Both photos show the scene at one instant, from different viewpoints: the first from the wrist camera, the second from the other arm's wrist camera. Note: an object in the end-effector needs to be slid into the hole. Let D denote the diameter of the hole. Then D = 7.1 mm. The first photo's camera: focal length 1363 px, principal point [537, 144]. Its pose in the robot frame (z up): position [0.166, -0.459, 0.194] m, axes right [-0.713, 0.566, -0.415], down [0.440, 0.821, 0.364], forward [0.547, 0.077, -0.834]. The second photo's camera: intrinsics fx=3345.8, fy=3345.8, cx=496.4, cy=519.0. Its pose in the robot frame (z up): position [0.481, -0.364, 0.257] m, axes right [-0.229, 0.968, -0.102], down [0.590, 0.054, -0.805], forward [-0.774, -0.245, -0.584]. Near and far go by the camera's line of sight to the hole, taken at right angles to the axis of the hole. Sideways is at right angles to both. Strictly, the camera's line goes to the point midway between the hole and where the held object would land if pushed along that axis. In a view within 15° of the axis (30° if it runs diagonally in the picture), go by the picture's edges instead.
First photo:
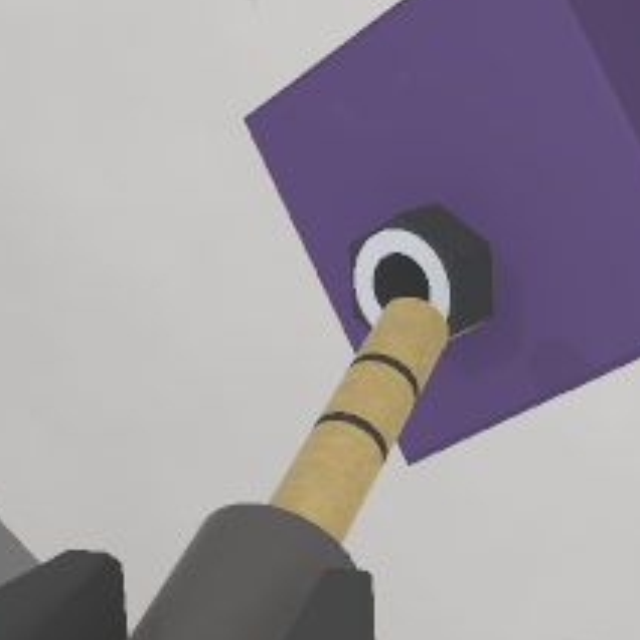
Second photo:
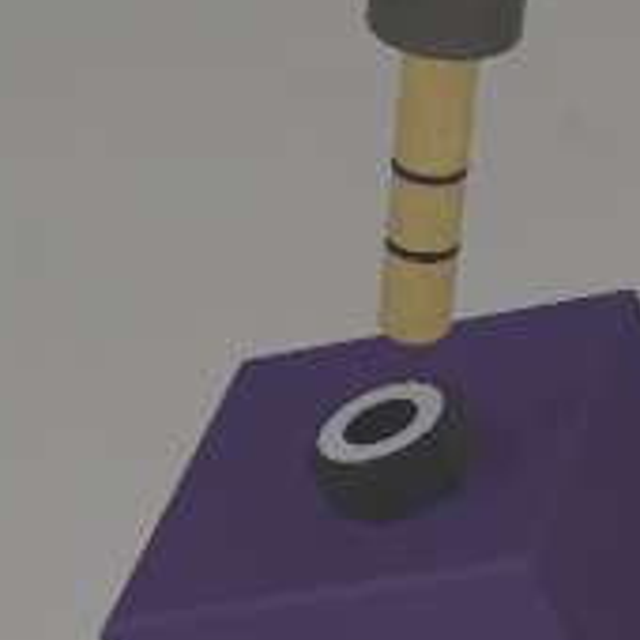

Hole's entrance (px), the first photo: [401, 288]
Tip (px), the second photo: [413, 332]
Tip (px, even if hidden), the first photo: [418, 319]
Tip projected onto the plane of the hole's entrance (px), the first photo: [454, 304]
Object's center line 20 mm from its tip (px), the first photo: [333, 473]
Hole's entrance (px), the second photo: [380, 421]
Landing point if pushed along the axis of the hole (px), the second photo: [434, 382]
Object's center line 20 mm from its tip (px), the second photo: [433, 130]
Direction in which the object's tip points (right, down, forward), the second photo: [-0.10, 0.81, 0.58]
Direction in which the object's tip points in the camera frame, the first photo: [0.26, -0.49, 0.83]

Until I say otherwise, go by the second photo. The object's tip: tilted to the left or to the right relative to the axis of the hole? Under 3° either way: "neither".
Left
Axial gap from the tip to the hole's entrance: 5 mm

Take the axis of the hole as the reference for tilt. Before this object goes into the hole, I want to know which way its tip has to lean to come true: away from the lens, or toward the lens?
Toward the lens

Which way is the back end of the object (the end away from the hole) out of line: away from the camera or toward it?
Toward it
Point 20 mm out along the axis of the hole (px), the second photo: [296, 229]
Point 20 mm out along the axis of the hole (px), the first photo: [252, 344]

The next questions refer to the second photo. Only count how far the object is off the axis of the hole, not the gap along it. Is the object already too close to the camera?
No

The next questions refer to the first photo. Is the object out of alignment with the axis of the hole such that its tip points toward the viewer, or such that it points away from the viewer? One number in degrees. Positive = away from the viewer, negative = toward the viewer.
+5.9

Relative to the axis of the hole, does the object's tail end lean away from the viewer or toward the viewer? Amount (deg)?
5.9° toward
